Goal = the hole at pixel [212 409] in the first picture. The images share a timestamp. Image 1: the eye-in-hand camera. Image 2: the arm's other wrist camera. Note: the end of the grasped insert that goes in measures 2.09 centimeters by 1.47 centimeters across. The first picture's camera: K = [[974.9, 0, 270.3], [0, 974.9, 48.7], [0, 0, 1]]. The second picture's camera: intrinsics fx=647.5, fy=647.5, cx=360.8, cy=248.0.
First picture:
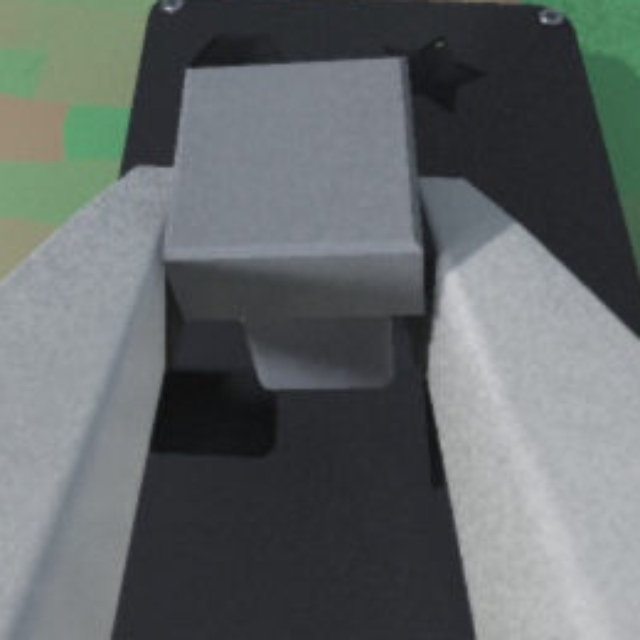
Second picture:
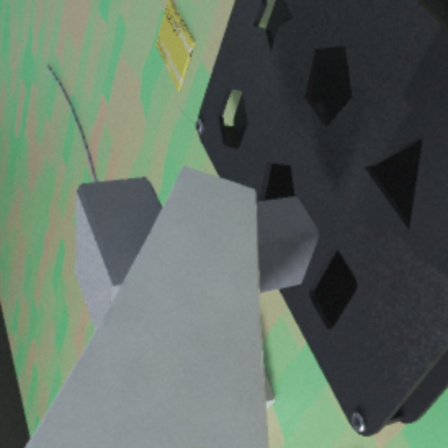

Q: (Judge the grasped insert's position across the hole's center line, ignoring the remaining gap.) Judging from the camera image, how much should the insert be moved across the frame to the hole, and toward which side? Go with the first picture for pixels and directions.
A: 18.1 mm toward the left
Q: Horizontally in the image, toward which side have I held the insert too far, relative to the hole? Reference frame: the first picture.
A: The right.
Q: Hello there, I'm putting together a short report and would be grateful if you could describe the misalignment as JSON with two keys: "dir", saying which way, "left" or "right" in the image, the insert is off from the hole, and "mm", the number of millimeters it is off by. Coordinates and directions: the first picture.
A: {"dir": "right", "mm": 18.1}
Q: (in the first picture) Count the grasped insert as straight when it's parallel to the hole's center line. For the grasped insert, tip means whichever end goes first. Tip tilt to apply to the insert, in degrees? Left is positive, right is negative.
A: +8°
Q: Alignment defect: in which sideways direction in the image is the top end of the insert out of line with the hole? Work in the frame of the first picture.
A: Left
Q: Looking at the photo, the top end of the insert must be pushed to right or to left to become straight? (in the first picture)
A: right
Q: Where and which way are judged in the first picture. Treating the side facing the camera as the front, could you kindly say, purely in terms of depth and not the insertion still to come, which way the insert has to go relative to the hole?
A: Toward the front
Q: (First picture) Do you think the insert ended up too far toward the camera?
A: No
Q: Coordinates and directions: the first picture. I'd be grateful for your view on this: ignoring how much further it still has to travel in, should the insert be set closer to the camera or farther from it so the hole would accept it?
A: closer
